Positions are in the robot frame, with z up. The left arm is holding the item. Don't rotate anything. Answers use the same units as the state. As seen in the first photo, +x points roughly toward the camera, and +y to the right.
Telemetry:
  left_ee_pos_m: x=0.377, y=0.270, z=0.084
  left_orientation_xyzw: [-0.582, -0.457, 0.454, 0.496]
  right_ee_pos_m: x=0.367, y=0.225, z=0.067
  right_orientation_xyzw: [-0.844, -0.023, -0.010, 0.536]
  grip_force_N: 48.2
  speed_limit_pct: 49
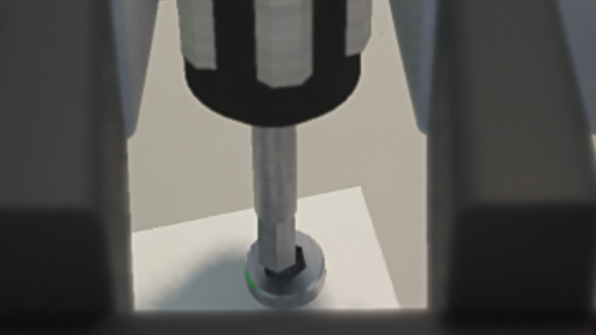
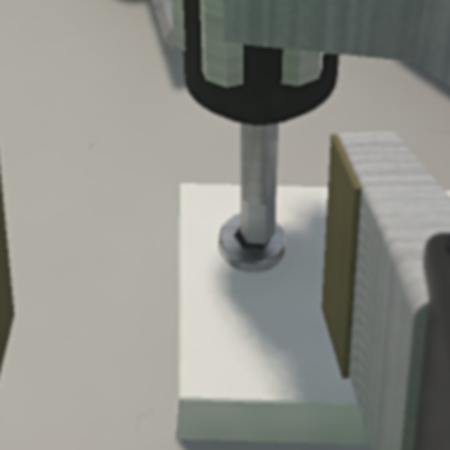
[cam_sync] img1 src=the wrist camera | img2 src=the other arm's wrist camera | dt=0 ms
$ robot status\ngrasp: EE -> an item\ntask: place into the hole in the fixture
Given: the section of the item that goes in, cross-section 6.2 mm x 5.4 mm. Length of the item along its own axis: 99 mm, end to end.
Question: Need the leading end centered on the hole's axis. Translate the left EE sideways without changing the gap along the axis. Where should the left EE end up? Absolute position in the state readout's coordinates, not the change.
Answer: x=0.376, y=0.271, z=0.084

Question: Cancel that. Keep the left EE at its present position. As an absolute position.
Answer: x=0.377, y=0.270, z=0.084
